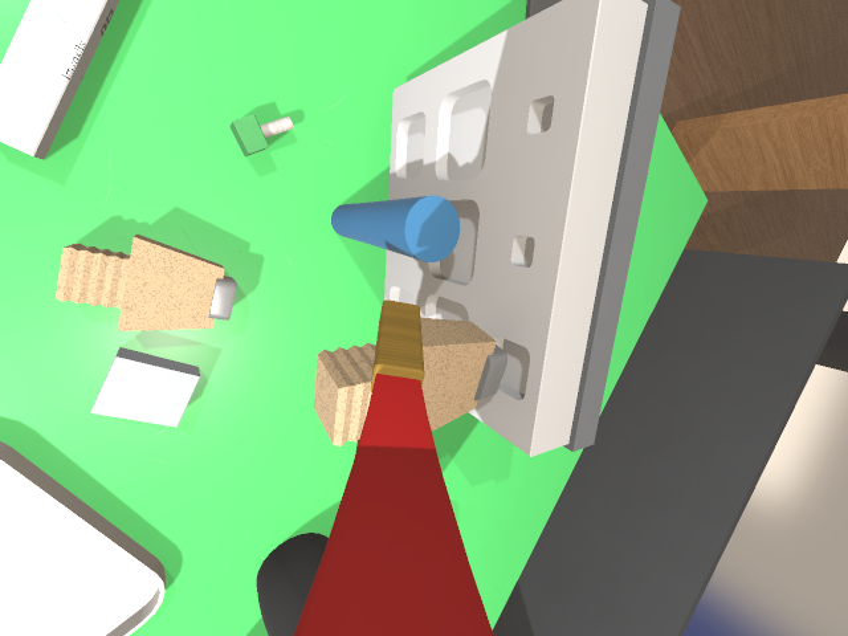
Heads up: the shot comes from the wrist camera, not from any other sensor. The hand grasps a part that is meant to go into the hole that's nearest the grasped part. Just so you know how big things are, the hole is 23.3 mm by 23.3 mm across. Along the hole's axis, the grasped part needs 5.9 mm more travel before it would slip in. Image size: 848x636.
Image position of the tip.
(486, 362)
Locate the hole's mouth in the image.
(507, 367)
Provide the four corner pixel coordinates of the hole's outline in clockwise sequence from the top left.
(492, 333), (531, 349), (523, 404), (486, 382)
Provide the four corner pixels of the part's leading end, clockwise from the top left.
(477, 329), (509, 355), (495, 397), (465, 368)
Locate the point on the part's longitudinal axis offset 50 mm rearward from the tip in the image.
(382, 386)
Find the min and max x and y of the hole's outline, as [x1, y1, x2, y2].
[486, 333, 531, 404]
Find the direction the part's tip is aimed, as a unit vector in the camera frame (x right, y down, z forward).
[0.83, -0.11, 0.54]
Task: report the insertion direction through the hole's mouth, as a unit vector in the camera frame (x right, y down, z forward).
[0.85, -0.08, 0.52]
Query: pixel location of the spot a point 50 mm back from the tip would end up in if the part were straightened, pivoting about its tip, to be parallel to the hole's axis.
(380, 380)
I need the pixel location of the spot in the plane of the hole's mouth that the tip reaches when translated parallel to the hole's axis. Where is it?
(496, 360)
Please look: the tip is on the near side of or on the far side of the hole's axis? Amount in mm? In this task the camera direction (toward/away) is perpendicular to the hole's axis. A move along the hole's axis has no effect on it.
Far side, 6.0 mm
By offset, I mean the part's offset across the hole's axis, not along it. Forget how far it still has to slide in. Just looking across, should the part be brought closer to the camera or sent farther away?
closer
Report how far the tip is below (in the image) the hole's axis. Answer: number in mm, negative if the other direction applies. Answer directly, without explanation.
-3.5
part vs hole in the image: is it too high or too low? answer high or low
high
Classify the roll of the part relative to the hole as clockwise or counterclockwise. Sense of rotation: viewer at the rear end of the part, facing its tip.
Clockwise
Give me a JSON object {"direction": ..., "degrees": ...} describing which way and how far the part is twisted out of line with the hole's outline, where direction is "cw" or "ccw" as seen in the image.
{"direction": "cw", "degrees": 15}
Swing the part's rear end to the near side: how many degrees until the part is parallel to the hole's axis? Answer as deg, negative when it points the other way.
-1
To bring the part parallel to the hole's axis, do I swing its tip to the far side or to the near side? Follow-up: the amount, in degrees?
Near side, 1 degree
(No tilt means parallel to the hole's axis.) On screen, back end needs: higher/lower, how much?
Higher, 3°
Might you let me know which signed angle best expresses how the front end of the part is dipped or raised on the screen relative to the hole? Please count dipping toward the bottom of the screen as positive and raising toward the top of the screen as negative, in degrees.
-3°
